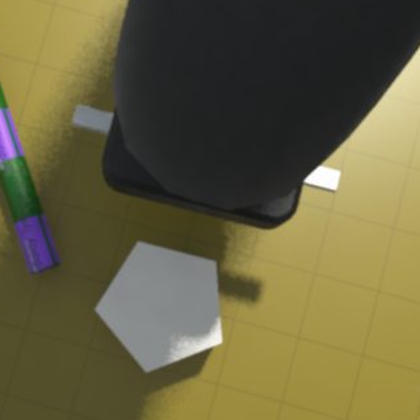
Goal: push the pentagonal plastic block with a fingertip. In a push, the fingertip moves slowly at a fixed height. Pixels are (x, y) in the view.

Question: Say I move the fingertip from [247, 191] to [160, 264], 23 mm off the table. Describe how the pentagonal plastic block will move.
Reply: It slides, and turns counterclockwise by about 10° (seen from above).
